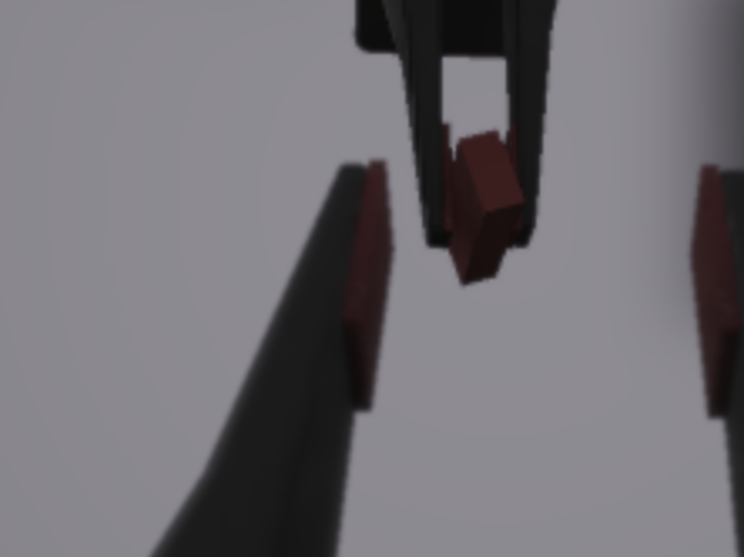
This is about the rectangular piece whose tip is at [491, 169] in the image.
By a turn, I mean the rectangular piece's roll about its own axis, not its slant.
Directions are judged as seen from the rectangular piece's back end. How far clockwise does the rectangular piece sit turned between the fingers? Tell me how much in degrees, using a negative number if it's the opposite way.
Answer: 17
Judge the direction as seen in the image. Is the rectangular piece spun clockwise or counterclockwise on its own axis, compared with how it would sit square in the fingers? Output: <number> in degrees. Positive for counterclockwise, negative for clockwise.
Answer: 17
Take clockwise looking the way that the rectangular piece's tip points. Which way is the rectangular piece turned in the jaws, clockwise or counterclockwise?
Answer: clockwise
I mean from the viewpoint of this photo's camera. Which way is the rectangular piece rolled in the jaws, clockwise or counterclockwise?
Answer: counterclockwise
